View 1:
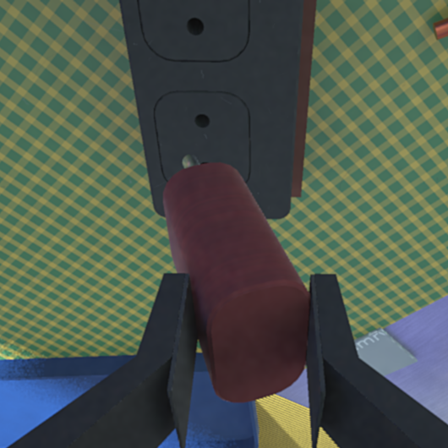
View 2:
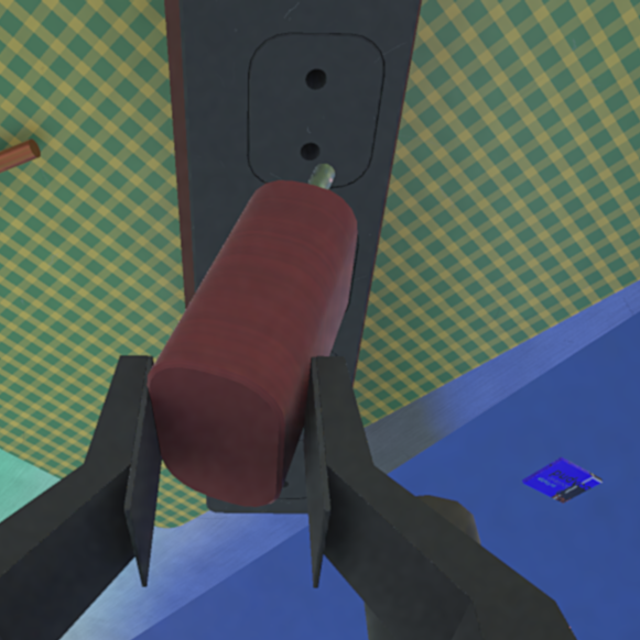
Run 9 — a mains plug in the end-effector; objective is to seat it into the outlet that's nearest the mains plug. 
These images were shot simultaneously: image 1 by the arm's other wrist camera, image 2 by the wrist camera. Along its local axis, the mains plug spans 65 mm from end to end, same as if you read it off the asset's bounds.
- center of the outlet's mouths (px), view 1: (204, 145)
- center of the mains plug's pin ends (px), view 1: (192, 188)
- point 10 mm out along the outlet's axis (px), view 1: (201, 161)
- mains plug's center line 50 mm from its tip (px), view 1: (241, 302)
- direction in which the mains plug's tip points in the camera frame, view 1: [-0.32, -0.61, 0.73]
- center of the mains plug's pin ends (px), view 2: (321, 208)
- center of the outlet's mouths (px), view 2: (313, 116)
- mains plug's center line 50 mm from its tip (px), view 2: (246, 376)
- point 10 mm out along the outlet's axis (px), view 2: (315, 136)
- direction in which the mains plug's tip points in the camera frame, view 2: [0.33, -0.69, 0.65]
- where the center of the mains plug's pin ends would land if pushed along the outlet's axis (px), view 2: (312, 136)
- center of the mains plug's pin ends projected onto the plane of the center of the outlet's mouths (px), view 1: (202, 131)

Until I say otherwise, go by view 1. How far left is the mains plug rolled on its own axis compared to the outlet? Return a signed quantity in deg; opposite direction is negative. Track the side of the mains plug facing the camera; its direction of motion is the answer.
+1

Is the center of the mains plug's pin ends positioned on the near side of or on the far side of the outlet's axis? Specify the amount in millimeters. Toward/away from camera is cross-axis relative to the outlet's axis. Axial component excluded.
near side, 5.2 mm

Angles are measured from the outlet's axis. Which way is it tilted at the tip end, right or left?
left

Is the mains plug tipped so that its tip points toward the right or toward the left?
Its tip points toward the left.

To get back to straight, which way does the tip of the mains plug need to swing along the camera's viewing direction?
Toward the camera

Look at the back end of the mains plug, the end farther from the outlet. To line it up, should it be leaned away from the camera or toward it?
Away

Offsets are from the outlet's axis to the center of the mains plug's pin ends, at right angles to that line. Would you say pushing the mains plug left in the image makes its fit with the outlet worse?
Yes

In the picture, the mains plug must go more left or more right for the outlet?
More right
